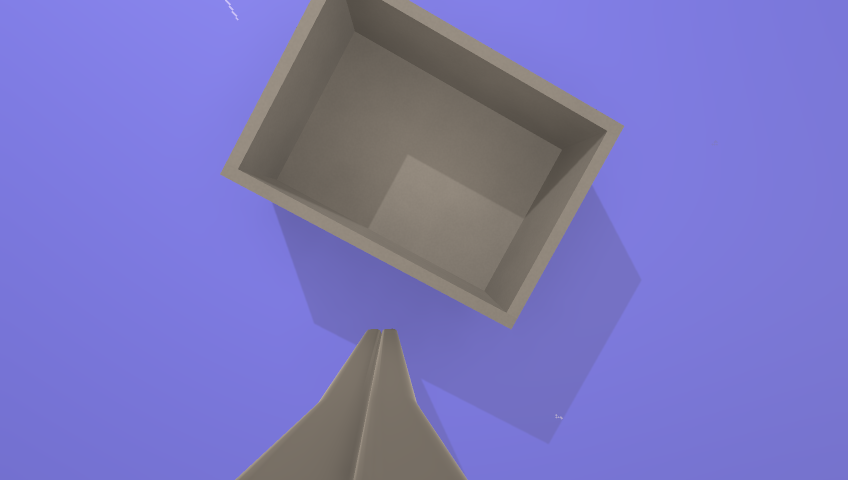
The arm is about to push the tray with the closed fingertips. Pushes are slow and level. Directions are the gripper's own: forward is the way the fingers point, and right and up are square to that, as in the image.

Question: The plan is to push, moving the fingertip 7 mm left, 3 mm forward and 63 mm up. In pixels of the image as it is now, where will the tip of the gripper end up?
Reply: (361, 181)

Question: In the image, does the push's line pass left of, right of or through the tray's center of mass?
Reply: Left of it

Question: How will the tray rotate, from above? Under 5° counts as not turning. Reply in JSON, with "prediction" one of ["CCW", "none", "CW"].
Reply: {"prediction": "CW"}

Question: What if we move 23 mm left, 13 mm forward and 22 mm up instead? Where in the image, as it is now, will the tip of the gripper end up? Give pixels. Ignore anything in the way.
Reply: (324, 284)

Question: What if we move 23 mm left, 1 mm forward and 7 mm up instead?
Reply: (322, 328)
